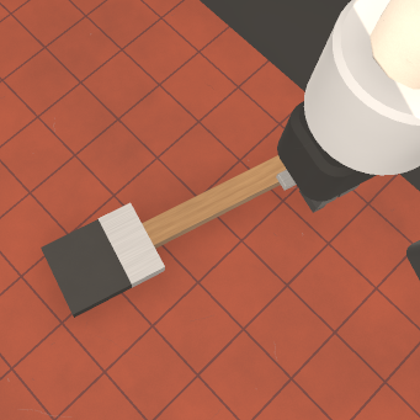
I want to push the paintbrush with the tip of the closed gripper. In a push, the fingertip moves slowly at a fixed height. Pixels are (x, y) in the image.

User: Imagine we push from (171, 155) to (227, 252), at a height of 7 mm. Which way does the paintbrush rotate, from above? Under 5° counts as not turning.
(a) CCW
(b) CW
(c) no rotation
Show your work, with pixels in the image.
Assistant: In the image, it goes mostly down.
The center of mass is at (152, 233).
The push's line passes right of the center of mass.
Pushing down, right of the center of mass, turns it clockwise.
Answer: b
